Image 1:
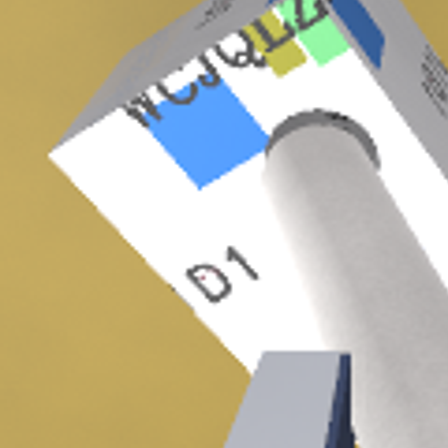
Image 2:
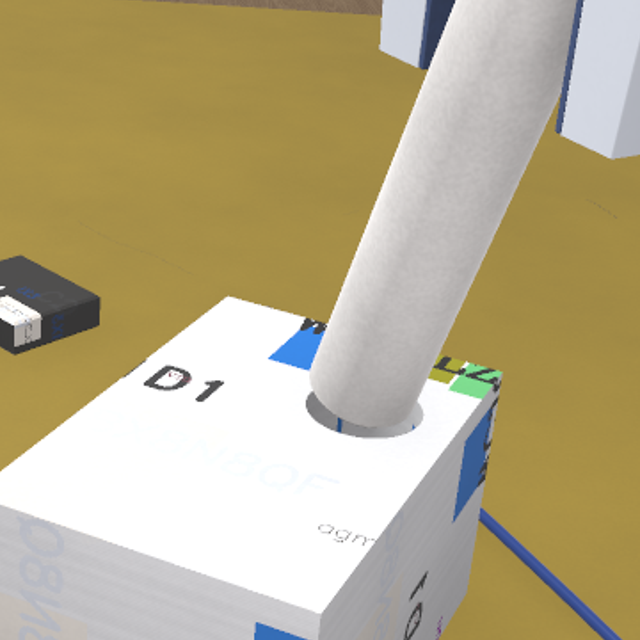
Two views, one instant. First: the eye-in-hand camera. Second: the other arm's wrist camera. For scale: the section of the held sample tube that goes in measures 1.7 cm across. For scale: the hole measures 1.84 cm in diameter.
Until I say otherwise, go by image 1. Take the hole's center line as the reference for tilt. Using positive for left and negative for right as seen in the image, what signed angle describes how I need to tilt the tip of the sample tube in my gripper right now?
-18°
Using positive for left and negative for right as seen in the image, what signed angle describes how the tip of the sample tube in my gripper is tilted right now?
18°
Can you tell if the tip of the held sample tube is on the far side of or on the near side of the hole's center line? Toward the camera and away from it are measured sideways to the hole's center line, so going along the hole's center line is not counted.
far side
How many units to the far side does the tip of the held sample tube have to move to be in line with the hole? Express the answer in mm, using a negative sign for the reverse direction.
-0.7
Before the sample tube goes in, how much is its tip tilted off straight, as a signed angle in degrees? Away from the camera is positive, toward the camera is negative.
+7°
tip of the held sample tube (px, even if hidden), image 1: (314,172)
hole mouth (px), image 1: (322,162)
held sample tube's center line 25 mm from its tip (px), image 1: (352,249)
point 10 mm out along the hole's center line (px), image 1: (314,192)
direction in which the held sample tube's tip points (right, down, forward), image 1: [-0.33, -0.48, 0.81]
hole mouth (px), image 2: (364,408)
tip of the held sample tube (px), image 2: (360,391)
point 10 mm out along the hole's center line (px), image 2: (371,350)
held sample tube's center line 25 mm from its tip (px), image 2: (412,271)
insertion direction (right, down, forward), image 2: [-0.10, 0.90, 0.41]
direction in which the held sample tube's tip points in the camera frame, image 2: [-0.30, 0.73, 0.62]
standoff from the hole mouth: 2.7 mm
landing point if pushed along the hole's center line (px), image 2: (358,406)
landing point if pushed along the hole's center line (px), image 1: (316,164)
